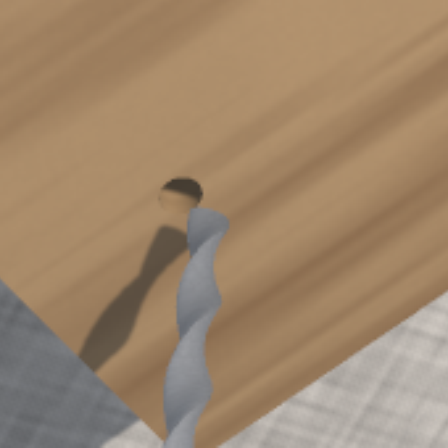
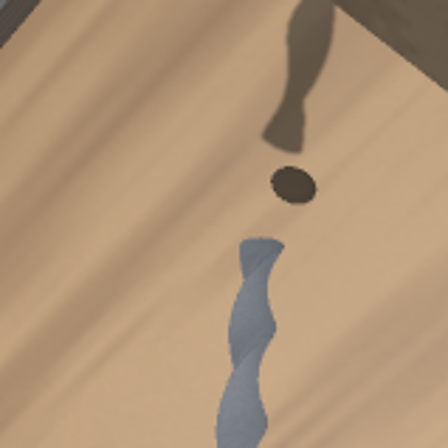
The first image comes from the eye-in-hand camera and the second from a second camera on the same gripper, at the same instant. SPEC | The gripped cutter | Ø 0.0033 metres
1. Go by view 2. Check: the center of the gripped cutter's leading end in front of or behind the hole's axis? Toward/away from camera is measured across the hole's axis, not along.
Behind
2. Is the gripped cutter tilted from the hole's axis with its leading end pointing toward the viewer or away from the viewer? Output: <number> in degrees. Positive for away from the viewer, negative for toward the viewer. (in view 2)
7
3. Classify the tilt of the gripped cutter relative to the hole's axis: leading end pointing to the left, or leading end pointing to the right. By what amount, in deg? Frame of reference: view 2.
10° left
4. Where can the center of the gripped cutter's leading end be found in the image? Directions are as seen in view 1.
[209, 217]
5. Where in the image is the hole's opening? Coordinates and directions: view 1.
[180, 195]
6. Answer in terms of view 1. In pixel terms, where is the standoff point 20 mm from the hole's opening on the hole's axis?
[214, 388]
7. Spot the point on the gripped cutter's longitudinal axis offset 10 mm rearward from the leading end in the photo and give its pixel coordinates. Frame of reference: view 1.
[197, 311]
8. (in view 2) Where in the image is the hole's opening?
[293, 185]
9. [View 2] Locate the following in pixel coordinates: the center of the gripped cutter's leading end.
[261, 245]
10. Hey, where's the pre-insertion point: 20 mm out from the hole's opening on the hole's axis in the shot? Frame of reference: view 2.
[212, 402]
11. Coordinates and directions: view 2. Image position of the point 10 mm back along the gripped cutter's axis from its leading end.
[250, 349]
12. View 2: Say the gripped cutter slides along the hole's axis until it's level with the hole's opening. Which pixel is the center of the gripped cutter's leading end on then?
[278, 202]
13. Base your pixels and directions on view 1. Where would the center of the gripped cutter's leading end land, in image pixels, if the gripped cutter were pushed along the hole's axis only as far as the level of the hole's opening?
[202, 179]
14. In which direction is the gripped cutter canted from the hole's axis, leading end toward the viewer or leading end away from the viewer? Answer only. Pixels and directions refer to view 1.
Away
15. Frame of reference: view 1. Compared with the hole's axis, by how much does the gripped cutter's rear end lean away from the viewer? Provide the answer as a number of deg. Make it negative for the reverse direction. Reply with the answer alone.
-2
